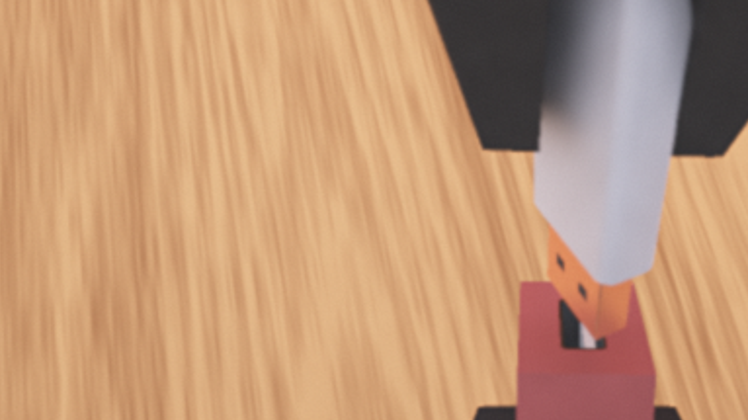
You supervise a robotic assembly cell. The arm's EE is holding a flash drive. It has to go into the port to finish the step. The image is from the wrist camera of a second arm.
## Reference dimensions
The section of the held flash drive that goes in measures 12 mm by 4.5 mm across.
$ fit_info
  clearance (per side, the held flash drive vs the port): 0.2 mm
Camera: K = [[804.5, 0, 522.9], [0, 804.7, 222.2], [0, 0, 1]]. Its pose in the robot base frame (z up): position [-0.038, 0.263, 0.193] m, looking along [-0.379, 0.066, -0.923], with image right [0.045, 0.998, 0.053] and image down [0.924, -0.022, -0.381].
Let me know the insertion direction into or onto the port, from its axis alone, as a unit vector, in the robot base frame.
[0.71, 0.00, -0.71]
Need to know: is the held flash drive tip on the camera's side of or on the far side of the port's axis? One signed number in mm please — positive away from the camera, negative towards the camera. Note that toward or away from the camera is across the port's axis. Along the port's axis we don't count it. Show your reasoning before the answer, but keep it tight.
Tip at (584, 301), port at (581, 323)
Gap along the axis ≈ 5.7 mm
Pushed straight in, it lands at (583, 340)
Its miss has a component of 17.5 px towards the camera
Scale that way ≈ 3.91 px/mm
Offset = 17.5 / 3.91 = 4.5 mm
Final answer: -4.5
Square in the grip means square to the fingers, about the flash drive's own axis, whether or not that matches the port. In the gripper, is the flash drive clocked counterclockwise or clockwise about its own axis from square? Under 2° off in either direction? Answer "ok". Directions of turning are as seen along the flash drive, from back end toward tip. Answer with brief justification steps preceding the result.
Across its tip, its midline runs from (569, 307) to (600, 295)
Square in the fingers, that would run from (566, 301) to (602, 301)
So it's rolled about 29° counterclockwise
Final answer: counterclockwise
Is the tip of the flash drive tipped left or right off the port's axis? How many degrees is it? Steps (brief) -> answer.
Tip at (584, 301)
30 mm back along its center line: (601, 103)
If it were straight, that would be at (594, 61)
The difference has a component of 8.1 px right
At about 9.56 px/mm, that's 8.1 / 9.56 = 0.8 mm
Its back end leans asin(0.8 / 30) = 2° that way, so its tip points left
Final answer: 2° left
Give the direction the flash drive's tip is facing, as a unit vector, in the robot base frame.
[0.41, 0.03, -0.91]
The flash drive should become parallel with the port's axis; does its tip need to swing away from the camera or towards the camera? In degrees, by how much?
21° towards
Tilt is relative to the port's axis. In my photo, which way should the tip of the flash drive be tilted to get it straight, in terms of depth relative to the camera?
Toward the camera
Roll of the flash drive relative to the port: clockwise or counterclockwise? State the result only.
counterclockwise
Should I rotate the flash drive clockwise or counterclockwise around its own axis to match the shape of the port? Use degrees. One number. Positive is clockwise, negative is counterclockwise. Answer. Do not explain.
29
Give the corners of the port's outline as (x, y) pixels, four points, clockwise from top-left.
(561, 300), (596, 301), (603, 348), (564, 347)
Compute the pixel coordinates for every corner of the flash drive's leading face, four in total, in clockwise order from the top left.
(546, 276), (576, 264), (626, 328), (594, 341)
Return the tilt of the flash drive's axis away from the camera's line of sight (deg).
41
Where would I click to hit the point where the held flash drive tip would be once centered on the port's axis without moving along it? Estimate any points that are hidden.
(582, 284)
